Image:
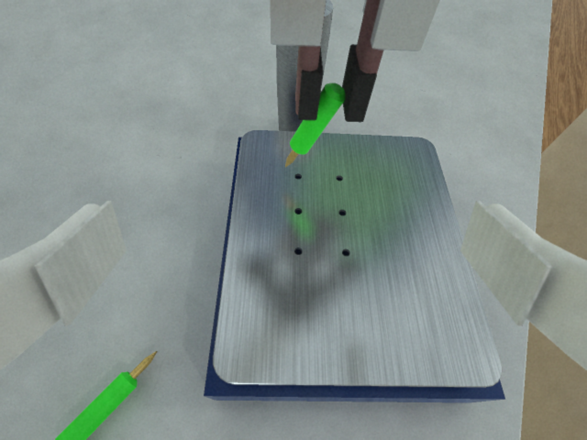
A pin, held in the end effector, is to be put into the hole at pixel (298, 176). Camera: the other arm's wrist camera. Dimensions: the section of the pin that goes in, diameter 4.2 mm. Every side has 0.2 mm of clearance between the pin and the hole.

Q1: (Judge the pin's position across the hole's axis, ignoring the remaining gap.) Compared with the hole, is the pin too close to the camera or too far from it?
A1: Too close
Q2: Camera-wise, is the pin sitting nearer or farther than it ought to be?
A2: nearer
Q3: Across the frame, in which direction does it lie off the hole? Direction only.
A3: left
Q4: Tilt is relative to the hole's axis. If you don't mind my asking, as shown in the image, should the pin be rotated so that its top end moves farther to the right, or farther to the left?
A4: Its top end should move 22° farther to the left.
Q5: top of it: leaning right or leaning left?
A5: right
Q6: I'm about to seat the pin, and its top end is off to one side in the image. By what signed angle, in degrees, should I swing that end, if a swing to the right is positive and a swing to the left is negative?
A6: -22°
